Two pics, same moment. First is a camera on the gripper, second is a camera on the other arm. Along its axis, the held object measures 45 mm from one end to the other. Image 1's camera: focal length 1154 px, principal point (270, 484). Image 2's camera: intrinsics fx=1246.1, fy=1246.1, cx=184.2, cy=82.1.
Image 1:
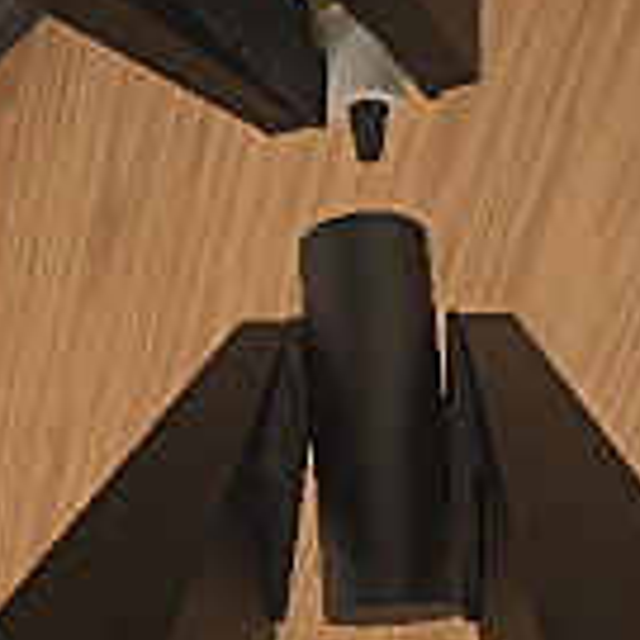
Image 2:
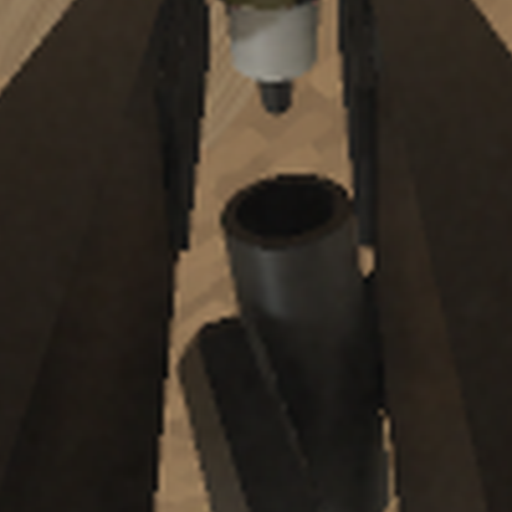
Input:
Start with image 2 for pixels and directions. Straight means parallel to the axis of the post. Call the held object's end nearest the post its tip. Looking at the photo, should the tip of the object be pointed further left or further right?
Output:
It should be pointed further right.

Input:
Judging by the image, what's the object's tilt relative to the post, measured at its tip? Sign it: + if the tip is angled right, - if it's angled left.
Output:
-6.0°

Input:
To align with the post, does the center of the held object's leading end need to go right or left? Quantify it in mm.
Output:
0 mm

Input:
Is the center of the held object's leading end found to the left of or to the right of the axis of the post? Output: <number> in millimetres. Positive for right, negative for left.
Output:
0

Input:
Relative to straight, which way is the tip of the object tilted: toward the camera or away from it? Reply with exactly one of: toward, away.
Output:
away

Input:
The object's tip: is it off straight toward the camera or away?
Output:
Away, by 5.5°.

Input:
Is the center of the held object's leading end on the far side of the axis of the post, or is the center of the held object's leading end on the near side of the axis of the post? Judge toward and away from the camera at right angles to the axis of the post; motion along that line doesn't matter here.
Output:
near side

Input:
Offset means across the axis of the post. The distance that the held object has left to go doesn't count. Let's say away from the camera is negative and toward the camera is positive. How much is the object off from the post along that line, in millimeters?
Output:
+4 mm
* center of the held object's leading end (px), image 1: (362, 241)
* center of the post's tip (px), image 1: (369, 158)
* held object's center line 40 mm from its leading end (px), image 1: (390, 568)
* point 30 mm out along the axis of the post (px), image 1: (375, 394)
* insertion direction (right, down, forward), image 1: [-0.02, -0.99, 0.13]
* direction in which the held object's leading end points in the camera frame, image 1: [-0.06, -0.96, 0.26]
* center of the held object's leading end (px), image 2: (285, 208)
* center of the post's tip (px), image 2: (277, 106)
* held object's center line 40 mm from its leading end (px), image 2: (328, 460)
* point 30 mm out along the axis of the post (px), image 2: (285, 300)
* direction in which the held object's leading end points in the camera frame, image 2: [-0.18, -0.87, -0.45]
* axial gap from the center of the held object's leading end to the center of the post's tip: 12 mm
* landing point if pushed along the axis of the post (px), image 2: (282, 125)
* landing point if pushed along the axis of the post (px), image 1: (359, 146)

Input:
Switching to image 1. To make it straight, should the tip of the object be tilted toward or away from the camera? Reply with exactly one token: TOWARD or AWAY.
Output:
TOWARD
